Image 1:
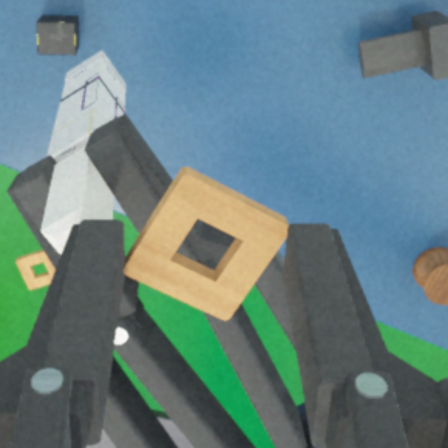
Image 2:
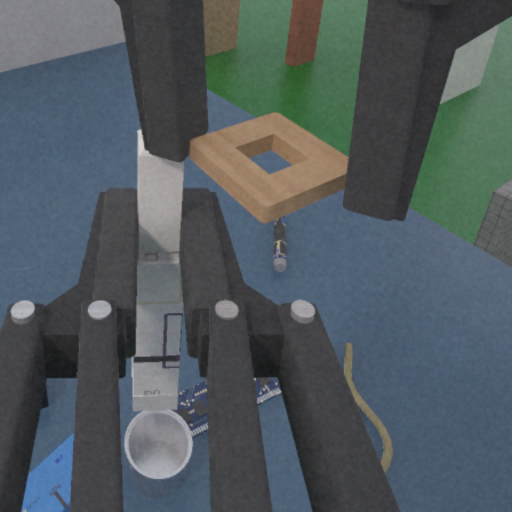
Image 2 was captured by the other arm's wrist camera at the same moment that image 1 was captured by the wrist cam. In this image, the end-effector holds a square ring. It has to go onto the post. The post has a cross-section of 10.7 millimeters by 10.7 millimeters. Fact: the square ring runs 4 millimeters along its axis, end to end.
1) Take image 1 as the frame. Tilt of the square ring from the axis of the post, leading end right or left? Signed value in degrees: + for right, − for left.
+1
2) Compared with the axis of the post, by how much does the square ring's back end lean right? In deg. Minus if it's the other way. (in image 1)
-1
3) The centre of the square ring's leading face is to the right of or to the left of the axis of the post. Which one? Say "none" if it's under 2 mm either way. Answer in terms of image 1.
right
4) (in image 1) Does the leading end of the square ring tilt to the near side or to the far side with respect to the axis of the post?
far side
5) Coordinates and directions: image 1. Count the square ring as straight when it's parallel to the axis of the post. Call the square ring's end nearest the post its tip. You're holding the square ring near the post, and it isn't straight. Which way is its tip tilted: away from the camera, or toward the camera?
away
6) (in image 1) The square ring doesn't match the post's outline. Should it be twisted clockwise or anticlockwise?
clockwise
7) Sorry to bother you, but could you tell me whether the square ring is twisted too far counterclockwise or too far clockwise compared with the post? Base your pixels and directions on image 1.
Counterclockwise
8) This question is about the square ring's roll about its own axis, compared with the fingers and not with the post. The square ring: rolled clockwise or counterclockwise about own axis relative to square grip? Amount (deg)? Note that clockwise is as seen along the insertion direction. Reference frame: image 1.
29° clockwise
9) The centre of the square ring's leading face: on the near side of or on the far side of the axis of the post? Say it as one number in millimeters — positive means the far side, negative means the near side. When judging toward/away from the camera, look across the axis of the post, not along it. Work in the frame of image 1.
+1
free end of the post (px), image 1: (75, 241)
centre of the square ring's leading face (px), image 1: (205, 239)
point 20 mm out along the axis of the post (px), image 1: (68, 300)
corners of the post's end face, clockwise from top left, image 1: (53, 238), (79, 222), (98, 244), (72, 260)
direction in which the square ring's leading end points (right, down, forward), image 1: [-0.08, -0.34, 0.94]
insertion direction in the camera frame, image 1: [-0.10, -0.37, 0.92]
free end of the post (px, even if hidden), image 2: (160, 135)
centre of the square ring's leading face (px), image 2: (269, 169)
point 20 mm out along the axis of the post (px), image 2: (162, 61)
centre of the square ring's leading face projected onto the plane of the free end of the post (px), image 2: (269, 172)
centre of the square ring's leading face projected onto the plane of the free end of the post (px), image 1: (204, 237)
